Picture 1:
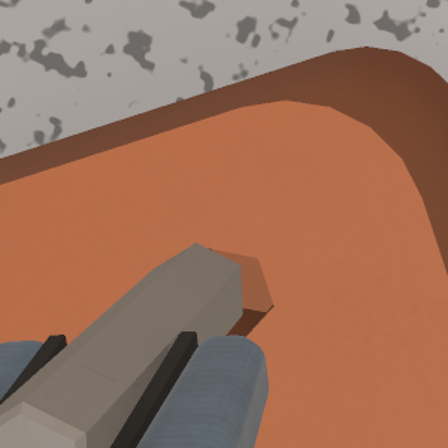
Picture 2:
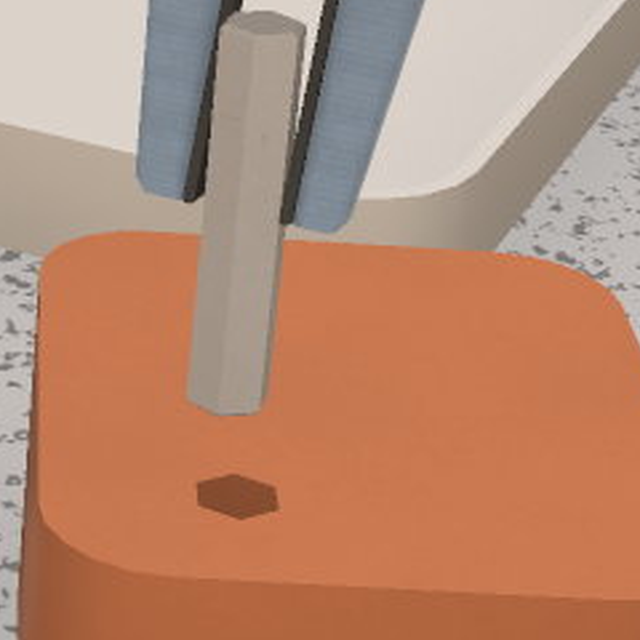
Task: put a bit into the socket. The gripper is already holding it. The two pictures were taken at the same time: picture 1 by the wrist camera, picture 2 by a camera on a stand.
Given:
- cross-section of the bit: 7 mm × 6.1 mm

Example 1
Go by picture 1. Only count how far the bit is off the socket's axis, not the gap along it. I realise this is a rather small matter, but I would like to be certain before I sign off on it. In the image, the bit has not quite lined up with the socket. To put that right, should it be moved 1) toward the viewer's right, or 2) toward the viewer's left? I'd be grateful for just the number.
2

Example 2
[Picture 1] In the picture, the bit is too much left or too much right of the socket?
Too much right

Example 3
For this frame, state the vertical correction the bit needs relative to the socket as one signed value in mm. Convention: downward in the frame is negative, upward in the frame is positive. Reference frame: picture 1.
-3.3 mm

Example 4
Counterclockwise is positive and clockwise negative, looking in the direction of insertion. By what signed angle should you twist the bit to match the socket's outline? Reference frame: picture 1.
+16°

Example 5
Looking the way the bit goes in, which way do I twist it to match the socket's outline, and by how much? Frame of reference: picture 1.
Counterclockwise, 16°
